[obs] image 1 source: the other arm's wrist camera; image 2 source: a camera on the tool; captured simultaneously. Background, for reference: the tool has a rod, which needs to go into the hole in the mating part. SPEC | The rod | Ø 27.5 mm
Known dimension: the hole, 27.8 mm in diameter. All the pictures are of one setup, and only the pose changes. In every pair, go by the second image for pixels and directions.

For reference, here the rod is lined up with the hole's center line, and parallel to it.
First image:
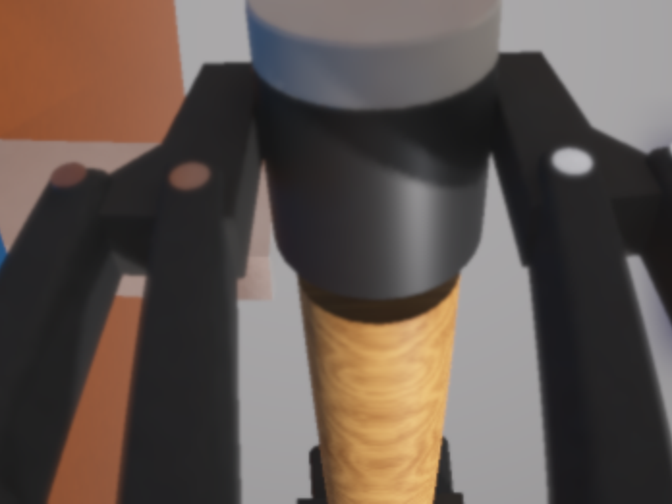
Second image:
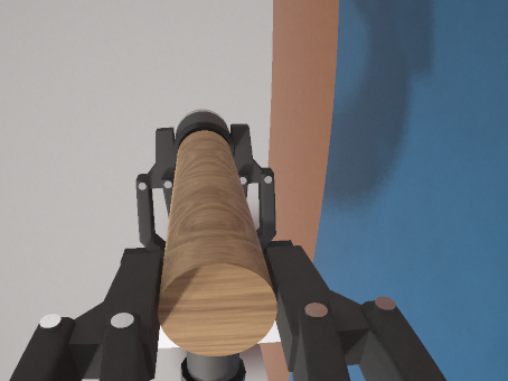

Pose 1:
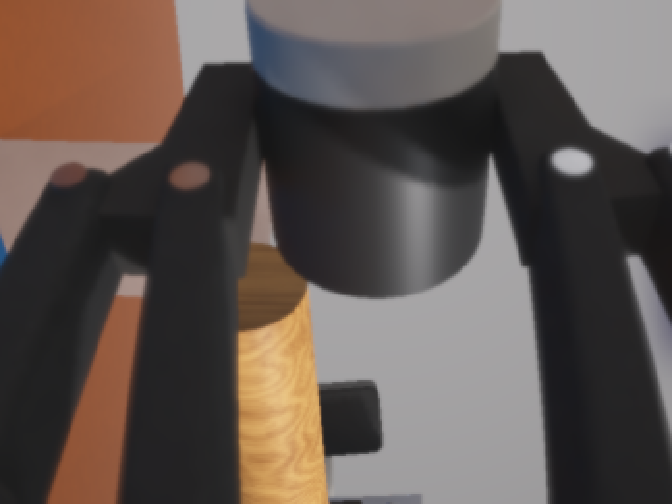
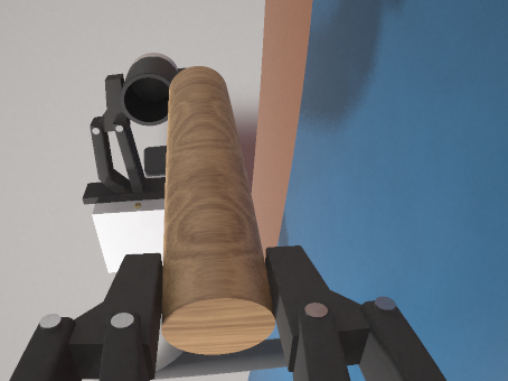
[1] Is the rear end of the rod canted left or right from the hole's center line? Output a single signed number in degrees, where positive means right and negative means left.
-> 1

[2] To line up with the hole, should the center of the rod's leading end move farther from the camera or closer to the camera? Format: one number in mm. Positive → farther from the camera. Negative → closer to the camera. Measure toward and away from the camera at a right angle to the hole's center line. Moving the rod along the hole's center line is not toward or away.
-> 19.1
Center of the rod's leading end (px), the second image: (198, 92)
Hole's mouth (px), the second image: (148, 100)
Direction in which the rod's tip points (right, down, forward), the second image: [-0.03, -0.74, 0.68]

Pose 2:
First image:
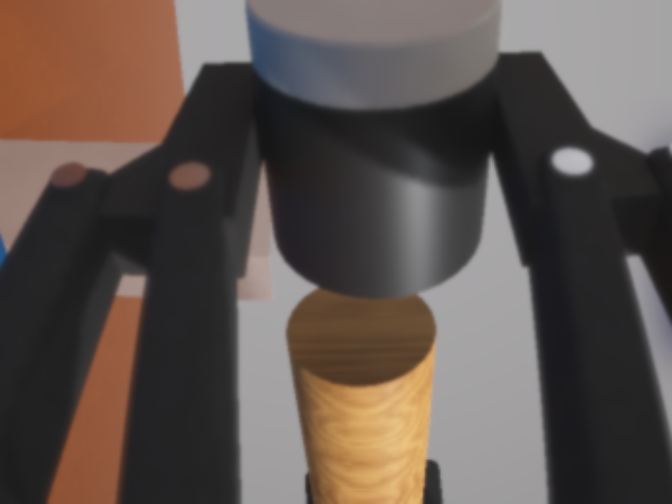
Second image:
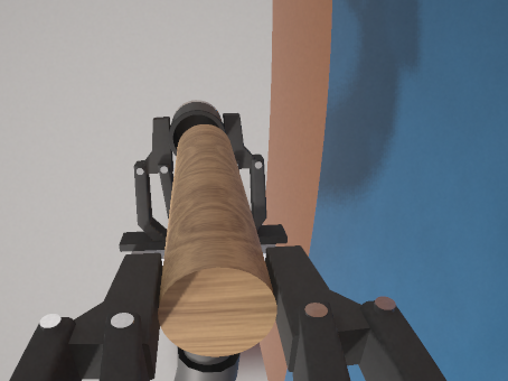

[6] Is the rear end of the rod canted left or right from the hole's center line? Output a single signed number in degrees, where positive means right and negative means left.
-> 0

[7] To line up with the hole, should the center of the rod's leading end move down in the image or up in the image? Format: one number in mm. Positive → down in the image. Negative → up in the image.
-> 0.2
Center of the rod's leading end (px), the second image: (204, 150)
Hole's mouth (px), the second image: (197, 138)
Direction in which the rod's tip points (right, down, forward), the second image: [0.01, -0.51, 0.86]

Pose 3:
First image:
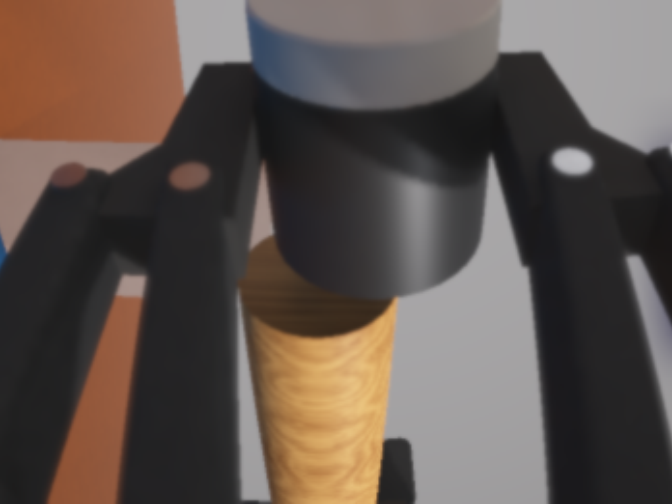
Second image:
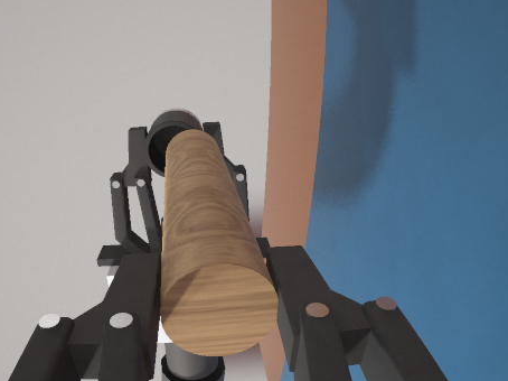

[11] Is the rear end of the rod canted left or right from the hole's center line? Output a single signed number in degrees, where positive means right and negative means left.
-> 3

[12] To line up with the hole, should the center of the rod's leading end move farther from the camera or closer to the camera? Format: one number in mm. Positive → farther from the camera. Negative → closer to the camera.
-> 1.7
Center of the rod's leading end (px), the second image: (192, 155)
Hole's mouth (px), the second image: (173, 150)
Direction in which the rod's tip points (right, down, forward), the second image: [-0.05, -0.49, 0.87]
